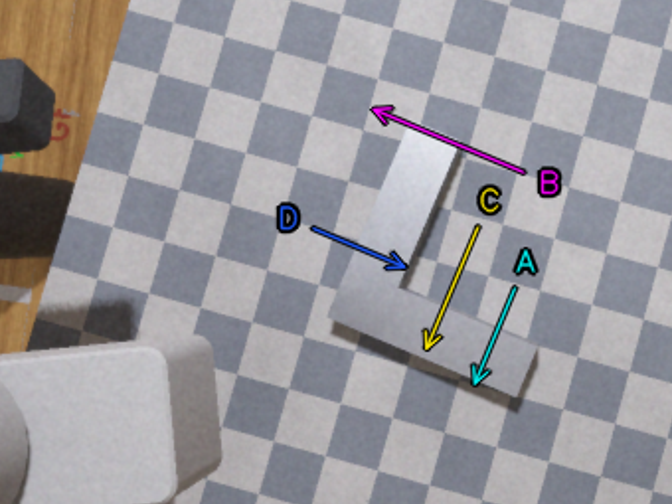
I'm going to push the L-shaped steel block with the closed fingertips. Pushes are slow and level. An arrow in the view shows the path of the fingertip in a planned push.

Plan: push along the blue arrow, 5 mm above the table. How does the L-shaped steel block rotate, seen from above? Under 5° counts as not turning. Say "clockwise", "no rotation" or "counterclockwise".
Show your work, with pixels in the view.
The push goes from (312, 228) to (404, 266).
In the view, it goes mostly right.
The center of mass is at (422, 275).
The push's line passes through the center of mass.
Pushing right, through the center of mass, slides it with almost no turn.
Answer: no rotation
